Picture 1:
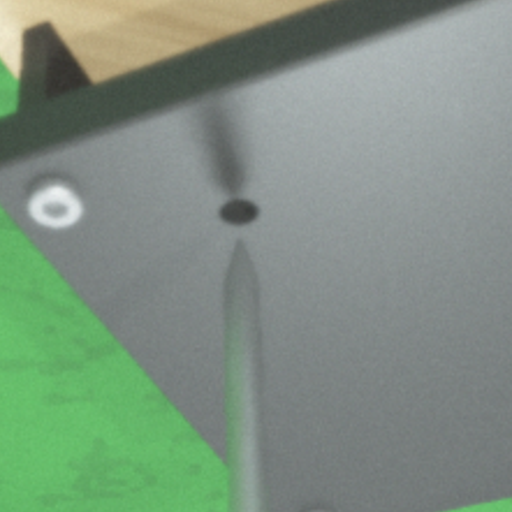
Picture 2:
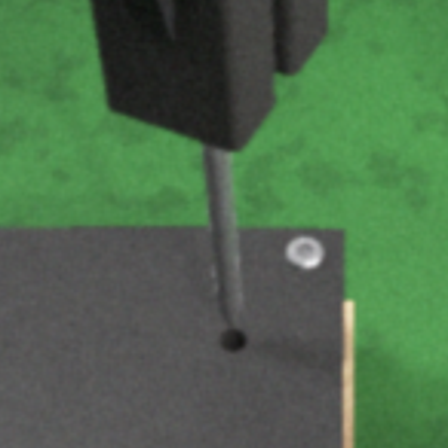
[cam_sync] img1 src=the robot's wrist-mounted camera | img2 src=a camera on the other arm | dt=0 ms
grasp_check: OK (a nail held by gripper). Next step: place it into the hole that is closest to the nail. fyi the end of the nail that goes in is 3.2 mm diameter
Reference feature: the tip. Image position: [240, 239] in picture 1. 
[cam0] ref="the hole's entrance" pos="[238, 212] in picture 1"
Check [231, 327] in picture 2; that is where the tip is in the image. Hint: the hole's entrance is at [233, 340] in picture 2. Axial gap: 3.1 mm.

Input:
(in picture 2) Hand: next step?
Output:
It's lined up and straight, so guide it straight in.
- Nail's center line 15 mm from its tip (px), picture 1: [244, 379]
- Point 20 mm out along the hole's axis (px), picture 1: [244, 397]
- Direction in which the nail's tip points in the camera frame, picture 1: [0.00, -0.89, 0.46]
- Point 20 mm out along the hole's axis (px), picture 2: [226, 248]
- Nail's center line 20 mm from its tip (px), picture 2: [223, 232]
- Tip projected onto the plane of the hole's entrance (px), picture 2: [232, 340]
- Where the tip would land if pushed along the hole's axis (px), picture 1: [239, 213]
